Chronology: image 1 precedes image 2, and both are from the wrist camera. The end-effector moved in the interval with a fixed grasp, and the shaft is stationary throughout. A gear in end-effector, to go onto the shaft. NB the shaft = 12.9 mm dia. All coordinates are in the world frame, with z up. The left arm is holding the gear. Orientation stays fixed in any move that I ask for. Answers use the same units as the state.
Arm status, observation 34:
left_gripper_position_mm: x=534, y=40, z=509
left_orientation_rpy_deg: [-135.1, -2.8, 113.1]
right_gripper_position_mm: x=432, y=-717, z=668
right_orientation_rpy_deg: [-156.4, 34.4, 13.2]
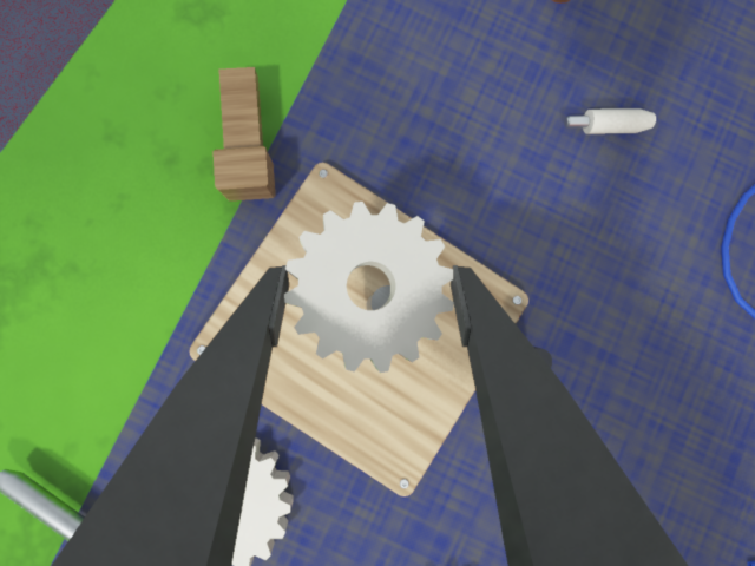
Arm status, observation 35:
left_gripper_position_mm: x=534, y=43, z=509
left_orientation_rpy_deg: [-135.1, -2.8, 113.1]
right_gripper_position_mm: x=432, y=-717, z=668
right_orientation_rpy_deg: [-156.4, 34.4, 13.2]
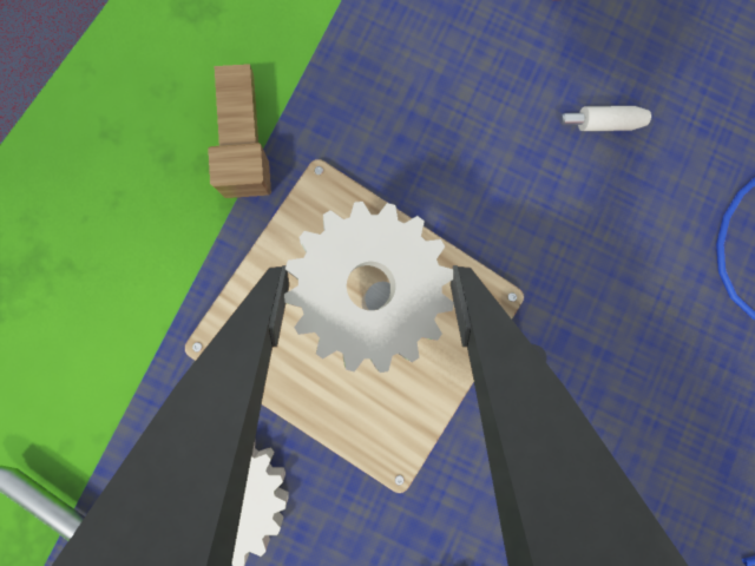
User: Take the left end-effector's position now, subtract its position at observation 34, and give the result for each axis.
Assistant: x=0, y=3, z=0

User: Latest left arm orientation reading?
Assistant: [-135.1, -2.8, 113.1]

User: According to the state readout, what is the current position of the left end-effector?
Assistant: x=534, y=43, z=509
